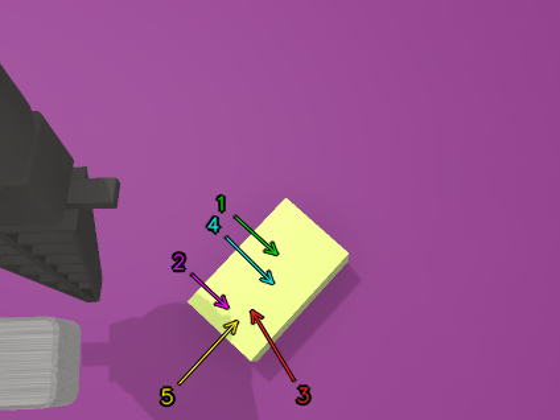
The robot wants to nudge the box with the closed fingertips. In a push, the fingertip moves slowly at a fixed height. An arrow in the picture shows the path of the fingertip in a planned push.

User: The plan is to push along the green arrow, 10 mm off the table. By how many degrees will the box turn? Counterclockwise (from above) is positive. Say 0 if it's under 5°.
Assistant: -21
